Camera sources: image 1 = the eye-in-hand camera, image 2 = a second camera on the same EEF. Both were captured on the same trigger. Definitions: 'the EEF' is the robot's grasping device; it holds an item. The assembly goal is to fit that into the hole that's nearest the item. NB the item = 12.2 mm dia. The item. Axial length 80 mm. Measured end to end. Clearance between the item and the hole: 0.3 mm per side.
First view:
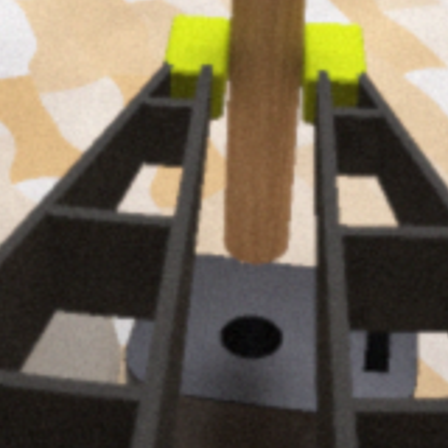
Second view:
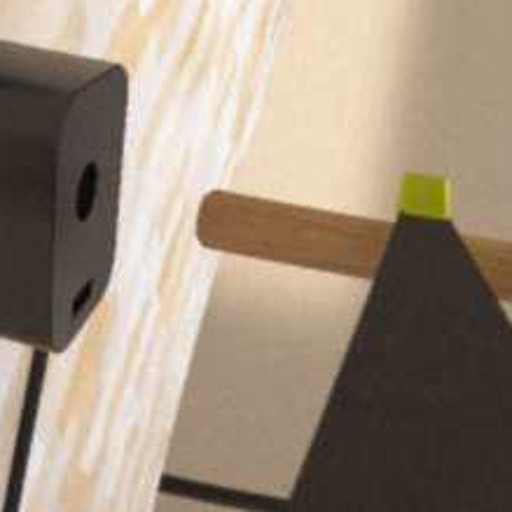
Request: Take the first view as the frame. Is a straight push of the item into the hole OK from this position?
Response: Yes. It's lined up and straight, so guide it straight in.
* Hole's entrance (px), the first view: (251, 336)
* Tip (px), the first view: (255, 248)
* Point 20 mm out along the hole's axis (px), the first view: (254, 266)
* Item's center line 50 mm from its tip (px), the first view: (267, 20)
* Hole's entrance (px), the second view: (87, 191)
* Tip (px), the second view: (200, 216)
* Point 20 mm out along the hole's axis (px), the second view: (179, 212)
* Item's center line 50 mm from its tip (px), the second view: (446, 262)
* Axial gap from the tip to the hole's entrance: 24 mm
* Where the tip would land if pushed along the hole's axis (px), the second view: (87, 191)
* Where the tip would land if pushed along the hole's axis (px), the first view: (251, 336)
